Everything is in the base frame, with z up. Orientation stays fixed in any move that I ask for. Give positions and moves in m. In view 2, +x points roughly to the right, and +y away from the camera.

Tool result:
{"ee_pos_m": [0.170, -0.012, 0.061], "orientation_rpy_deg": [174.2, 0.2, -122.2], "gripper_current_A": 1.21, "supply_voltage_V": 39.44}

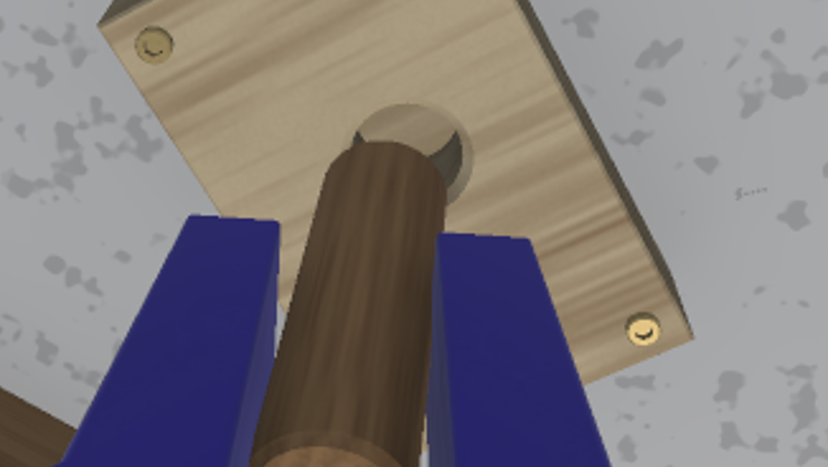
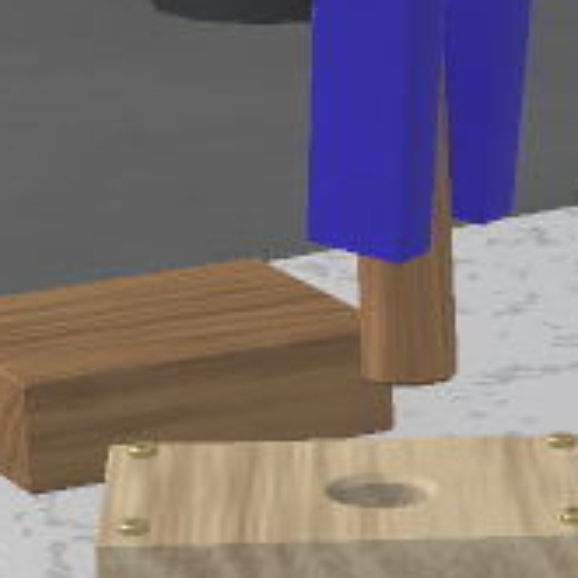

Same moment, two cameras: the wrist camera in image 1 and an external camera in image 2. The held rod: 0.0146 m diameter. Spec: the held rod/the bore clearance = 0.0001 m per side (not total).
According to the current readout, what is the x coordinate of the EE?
0.170
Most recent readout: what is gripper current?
1.21 A
